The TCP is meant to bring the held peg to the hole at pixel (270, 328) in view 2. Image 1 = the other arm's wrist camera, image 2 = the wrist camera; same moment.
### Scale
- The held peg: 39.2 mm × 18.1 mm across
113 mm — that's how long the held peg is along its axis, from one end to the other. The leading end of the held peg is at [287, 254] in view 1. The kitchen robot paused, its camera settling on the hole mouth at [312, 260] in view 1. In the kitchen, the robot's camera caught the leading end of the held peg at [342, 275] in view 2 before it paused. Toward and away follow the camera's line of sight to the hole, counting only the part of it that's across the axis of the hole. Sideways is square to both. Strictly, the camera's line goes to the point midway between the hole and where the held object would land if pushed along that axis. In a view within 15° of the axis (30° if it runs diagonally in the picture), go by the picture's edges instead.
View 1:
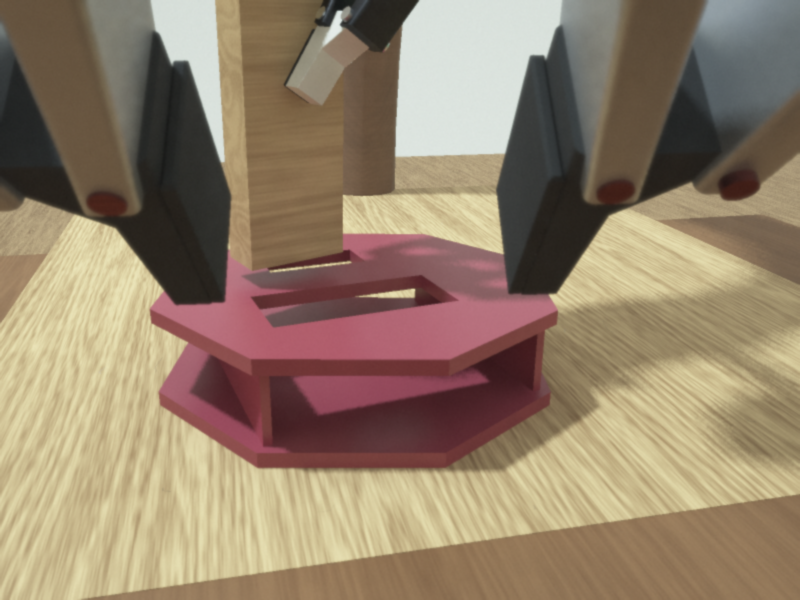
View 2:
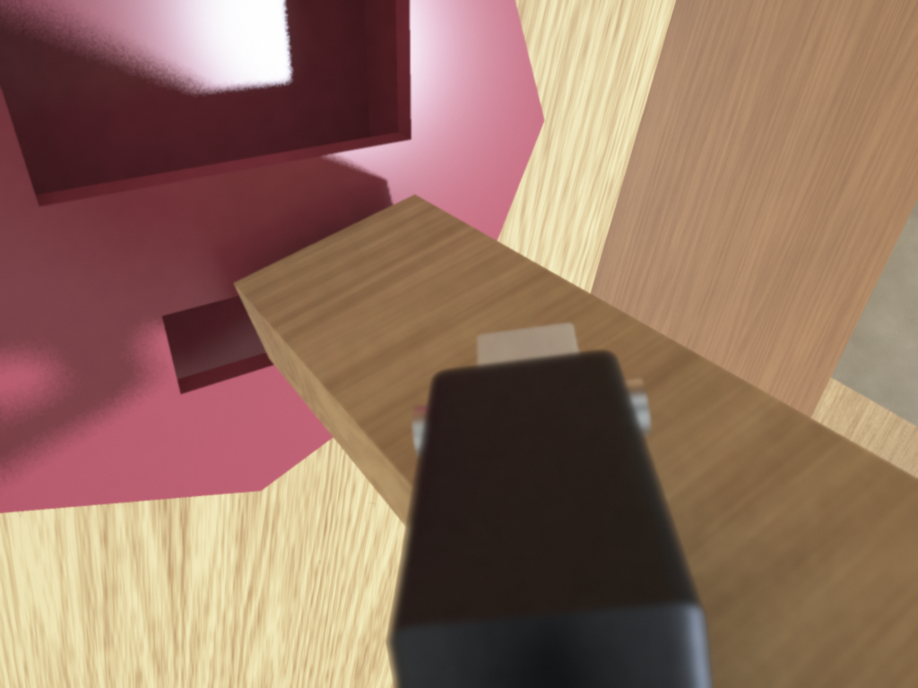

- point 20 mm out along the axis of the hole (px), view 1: [310, 212]
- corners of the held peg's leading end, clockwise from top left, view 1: [230, 256], [318, 239], [343, 251], [252, 271]
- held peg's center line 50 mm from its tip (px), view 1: [283, 123]
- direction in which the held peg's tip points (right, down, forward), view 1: [-0.03, 0.92, 0.39]
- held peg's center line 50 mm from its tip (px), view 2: [490, 400]
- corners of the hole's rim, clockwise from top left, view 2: [161, 315], [355, 265], [359, 338], [180, 394]
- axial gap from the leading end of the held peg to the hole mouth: 7.4 mm
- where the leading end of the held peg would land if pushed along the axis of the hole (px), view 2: [326, 260]
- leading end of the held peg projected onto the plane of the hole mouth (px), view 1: [288, 272]
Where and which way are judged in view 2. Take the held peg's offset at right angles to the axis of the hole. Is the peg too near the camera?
Yes
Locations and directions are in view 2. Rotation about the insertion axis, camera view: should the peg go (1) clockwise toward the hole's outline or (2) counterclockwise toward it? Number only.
1
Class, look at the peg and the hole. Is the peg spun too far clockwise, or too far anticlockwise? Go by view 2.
anticlockwise
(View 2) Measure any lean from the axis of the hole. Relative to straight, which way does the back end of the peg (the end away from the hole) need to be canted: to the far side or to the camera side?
Far side
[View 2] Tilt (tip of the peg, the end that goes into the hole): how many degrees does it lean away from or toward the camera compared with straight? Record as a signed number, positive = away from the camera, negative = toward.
3°
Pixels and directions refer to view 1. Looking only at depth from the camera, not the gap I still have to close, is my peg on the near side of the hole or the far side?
It's on the near side.
